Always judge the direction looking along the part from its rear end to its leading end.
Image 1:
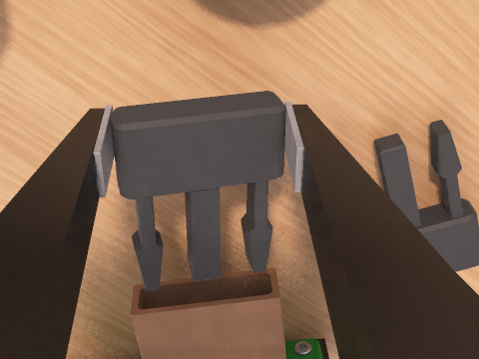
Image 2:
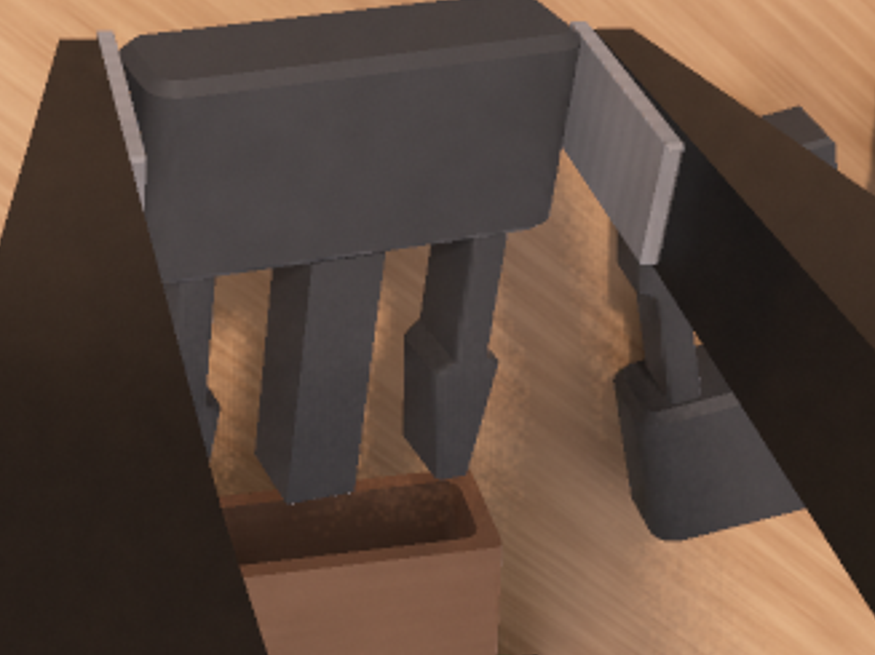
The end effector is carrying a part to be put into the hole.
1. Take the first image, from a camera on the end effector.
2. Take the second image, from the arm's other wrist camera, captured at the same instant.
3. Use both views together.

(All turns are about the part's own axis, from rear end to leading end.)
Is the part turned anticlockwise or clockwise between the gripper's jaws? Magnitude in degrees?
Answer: 12° anticlockwise
